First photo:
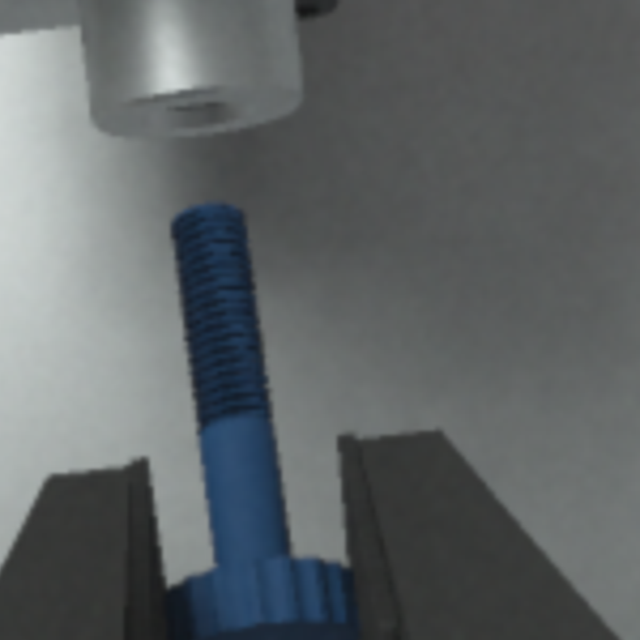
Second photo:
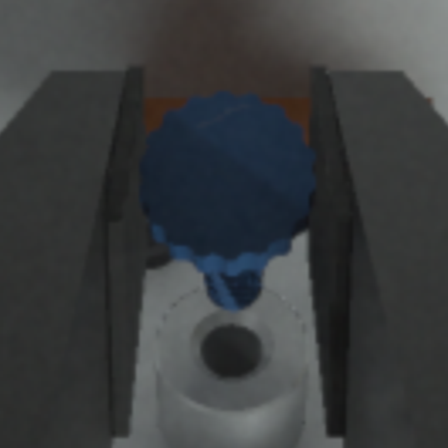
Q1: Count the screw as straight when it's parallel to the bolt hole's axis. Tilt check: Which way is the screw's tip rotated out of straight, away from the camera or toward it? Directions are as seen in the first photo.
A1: The tip is rotated 19° away from the camera.

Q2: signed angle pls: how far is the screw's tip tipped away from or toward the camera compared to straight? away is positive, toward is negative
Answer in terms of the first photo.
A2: +19°

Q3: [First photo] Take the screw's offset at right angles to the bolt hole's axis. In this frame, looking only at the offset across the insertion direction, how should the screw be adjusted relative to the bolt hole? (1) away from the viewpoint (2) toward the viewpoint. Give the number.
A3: 2

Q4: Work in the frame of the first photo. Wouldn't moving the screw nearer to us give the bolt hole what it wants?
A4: Yes

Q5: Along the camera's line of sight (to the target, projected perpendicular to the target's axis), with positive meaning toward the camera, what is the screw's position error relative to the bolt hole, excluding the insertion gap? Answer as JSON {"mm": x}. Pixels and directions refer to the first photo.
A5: {"mm": -2.7}
